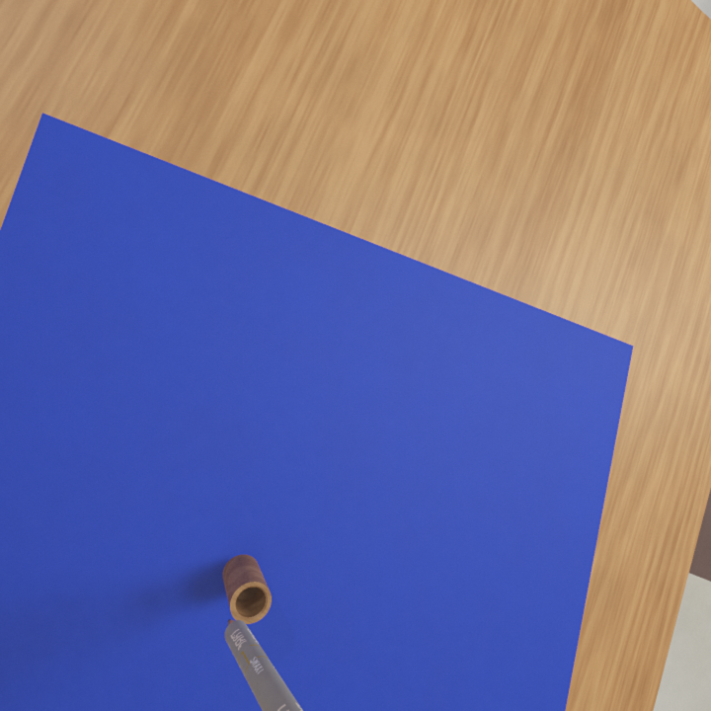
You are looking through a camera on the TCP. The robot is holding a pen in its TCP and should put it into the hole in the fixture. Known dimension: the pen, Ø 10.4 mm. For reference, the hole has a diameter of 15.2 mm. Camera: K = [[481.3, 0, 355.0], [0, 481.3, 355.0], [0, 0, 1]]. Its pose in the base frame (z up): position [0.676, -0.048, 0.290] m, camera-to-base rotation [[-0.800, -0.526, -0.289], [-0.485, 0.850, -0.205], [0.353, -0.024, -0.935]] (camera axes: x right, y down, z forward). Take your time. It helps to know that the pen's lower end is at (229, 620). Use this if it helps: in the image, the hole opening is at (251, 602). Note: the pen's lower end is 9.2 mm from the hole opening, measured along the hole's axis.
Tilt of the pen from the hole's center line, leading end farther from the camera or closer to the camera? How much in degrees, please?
4 degrees farther

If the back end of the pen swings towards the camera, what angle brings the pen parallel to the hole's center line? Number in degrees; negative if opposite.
-4

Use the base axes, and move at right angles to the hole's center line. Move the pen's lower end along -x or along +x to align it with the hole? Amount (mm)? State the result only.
9 mm -x

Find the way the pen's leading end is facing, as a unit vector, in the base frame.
[0.04, 0.14, -0.99]

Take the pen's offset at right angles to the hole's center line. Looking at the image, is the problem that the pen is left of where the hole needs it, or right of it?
It's left of it.

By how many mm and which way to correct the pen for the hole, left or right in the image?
12 mm right

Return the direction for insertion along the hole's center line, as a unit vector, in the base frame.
[0.00, 0.00, -1.00]

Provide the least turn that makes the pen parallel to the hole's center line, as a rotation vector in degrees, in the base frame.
[-8, 2, 0]

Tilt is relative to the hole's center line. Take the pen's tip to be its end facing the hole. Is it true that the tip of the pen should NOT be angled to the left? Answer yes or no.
yes

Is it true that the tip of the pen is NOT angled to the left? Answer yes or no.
no

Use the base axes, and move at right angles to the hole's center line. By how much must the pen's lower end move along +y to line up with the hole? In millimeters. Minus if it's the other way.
-8
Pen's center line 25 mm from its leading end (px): (241, 641)
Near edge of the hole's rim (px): (247, 588)
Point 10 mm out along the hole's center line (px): (254, 612)
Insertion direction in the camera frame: [-0.35, 0.02, 0.94]
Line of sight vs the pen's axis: 24 degrees
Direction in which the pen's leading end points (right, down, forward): [-0.45, 0.12, 0.89]
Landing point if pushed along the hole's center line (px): (227, 611)
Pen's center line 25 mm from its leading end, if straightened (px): (235, 648)
